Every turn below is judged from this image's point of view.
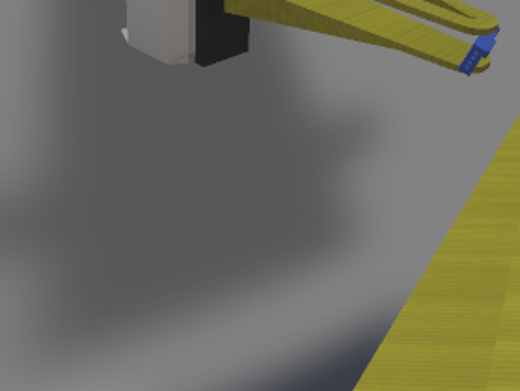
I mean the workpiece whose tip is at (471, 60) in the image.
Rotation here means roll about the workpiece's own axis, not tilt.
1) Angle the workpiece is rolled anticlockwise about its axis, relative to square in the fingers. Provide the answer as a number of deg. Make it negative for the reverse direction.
-20
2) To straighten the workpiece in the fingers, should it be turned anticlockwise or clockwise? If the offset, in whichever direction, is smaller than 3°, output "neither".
Anticlockwise
